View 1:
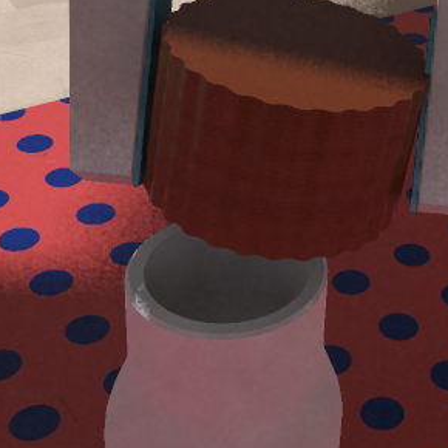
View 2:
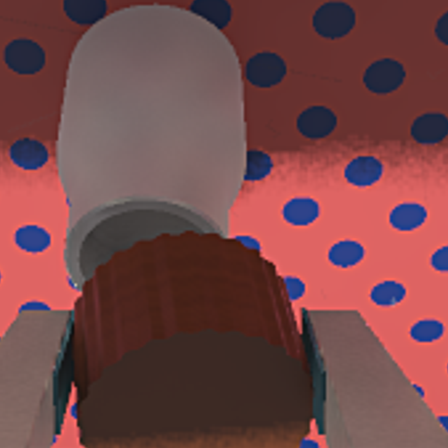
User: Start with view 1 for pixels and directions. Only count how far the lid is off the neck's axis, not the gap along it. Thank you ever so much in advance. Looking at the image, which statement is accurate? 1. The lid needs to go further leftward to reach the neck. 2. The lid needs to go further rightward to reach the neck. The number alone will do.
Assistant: 1

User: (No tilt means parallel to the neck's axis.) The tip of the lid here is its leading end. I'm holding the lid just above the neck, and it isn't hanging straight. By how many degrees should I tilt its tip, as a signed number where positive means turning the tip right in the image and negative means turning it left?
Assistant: 7°

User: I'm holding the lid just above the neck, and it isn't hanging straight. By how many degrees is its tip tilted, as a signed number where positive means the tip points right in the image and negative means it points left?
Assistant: -7°

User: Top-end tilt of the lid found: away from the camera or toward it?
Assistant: The top end is tilted 2° away from the camera.
